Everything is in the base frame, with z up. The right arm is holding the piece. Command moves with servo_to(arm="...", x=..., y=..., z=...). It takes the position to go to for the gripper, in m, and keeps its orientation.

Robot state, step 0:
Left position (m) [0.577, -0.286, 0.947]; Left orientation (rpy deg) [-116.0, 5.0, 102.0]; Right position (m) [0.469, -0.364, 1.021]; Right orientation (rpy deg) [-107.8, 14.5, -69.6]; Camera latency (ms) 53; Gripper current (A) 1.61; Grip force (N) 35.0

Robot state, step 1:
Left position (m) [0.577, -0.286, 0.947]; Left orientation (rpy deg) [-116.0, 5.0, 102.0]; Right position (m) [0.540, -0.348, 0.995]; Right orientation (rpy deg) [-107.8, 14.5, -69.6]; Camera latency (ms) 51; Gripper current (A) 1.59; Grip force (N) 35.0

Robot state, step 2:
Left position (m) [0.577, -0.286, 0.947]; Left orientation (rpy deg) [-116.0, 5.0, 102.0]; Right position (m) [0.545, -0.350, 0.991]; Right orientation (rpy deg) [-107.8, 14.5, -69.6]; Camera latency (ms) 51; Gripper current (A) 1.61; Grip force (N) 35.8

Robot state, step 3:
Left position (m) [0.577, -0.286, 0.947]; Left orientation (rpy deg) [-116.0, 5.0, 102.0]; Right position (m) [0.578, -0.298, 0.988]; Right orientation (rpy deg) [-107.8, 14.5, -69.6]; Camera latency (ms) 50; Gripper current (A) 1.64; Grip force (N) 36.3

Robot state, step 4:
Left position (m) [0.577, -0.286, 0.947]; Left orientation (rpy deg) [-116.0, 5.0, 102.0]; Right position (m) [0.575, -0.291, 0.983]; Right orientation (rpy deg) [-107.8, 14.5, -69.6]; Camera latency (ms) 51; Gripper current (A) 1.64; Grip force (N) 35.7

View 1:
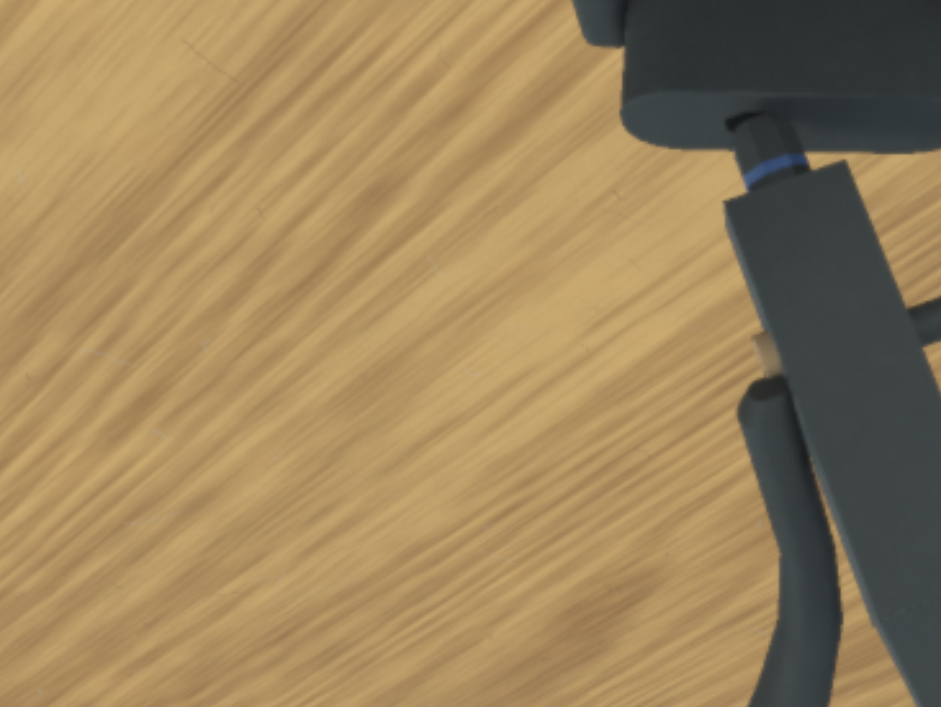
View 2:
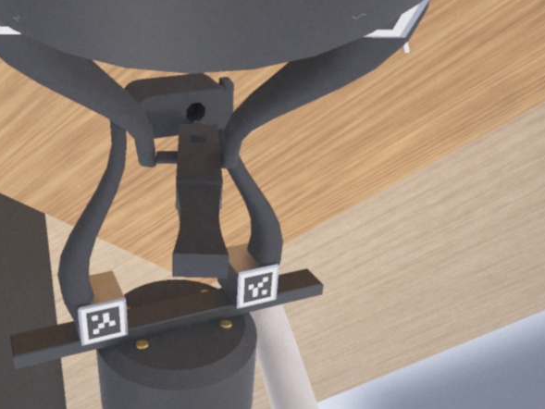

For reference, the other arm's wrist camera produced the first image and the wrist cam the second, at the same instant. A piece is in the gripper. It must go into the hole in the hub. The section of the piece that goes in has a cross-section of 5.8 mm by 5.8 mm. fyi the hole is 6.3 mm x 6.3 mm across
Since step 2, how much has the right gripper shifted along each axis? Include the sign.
[0.030, 0.059, -0.008]
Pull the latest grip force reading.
35.7 N
